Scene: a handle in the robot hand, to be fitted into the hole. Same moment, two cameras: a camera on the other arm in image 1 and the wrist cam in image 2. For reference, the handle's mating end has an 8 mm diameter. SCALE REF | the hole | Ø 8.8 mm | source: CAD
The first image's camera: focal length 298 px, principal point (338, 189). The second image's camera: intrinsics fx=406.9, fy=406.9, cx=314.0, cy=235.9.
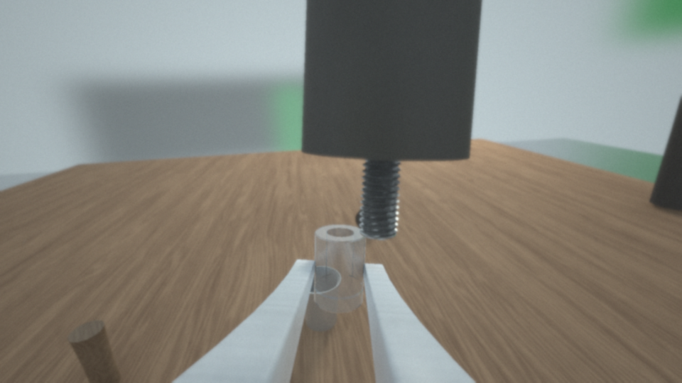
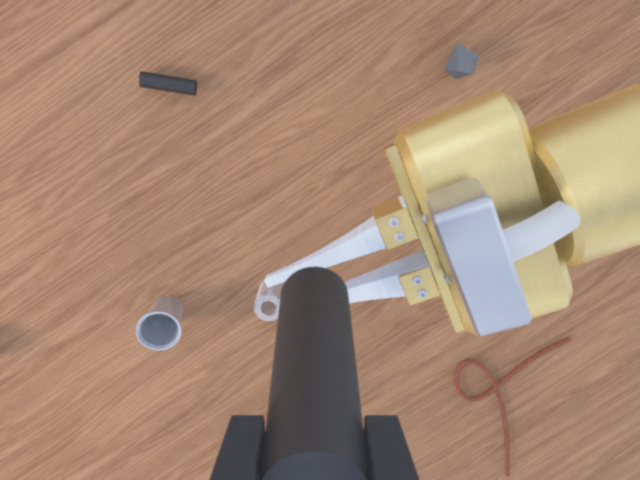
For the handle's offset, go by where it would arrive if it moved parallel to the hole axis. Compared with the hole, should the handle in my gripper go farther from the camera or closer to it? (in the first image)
It should go farther from the camera.
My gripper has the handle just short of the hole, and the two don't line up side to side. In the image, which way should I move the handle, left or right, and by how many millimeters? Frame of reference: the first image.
Left, 9 mm
